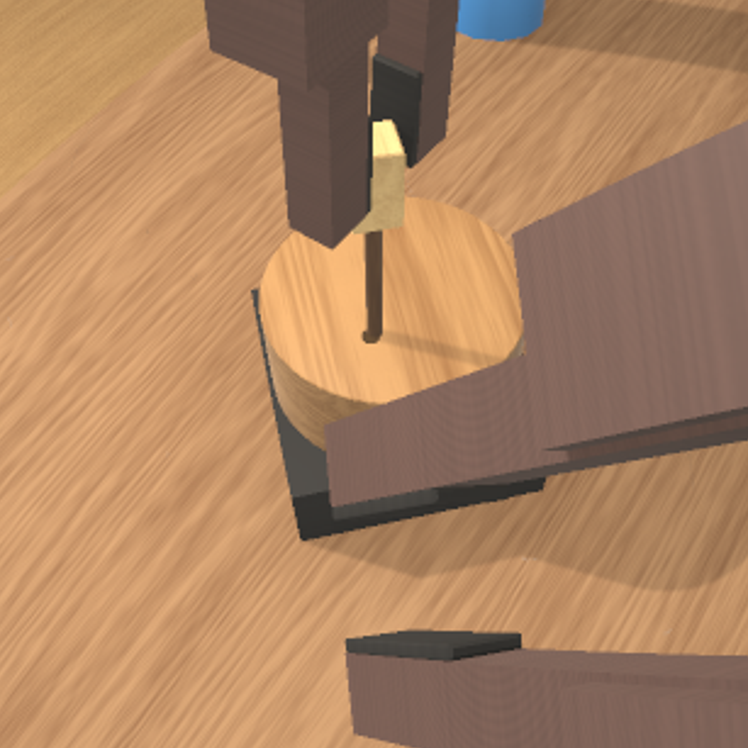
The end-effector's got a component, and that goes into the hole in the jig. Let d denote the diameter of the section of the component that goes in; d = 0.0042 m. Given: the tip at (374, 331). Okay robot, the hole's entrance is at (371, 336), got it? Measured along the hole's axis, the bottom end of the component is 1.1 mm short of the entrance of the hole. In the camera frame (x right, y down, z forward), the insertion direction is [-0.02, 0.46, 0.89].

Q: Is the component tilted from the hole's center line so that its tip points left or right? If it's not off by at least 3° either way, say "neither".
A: neither
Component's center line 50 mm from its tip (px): (372, 197)
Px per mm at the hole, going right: 3.8
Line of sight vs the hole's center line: 37°
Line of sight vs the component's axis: 37°
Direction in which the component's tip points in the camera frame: [-0.03, 0.45, 0.89]
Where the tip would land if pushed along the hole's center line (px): (374, 333)
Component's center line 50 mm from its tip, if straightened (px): (370, 196)
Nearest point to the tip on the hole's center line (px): (370, 333)
